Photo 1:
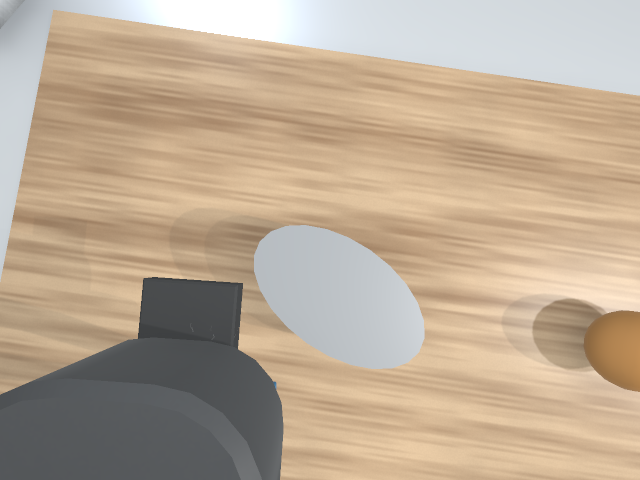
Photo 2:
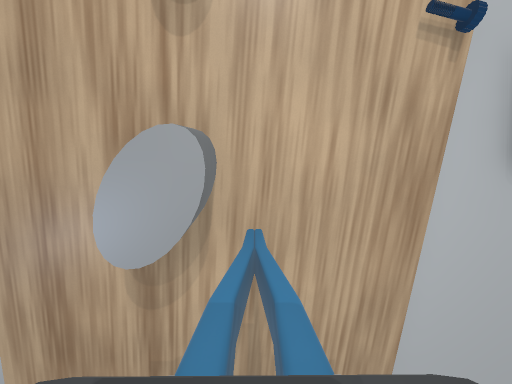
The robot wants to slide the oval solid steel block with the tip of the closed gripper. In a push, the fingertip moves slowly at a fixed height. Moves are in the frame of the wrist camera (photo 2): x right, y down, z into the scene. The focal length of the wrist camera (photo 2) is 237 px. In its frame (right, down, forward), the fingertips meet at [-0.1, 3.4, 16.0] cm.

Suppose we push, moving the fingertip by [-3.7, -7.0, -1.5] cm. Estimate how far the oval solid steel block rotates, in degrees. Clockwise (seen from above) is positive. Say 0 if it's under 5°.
-32

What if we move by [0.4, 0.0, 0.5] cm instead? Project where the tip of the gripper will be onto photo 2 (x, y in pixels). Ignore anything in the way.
[259, 240]
